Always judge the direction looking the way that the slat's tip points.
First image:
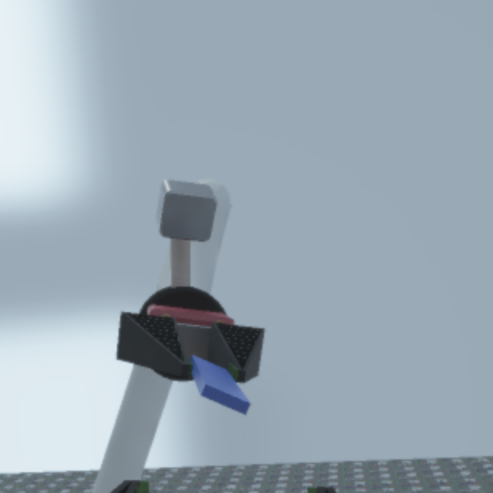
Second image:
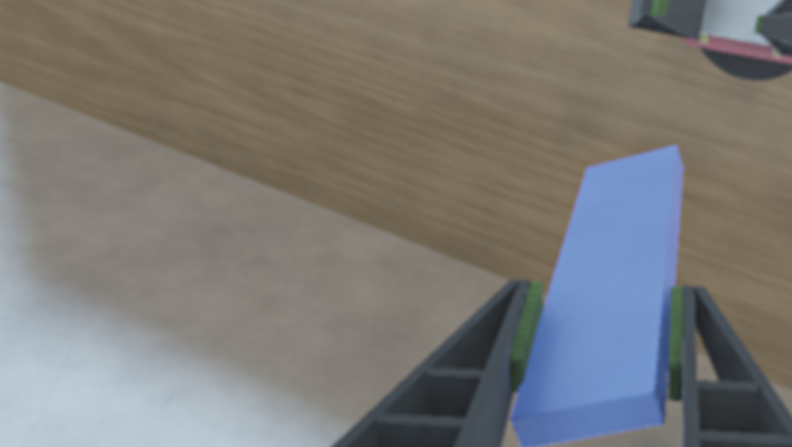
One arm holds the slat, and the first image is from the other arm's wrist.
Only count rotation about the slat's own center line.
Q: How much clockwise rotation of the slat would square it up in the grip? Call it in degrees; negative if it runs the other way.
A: 16.9
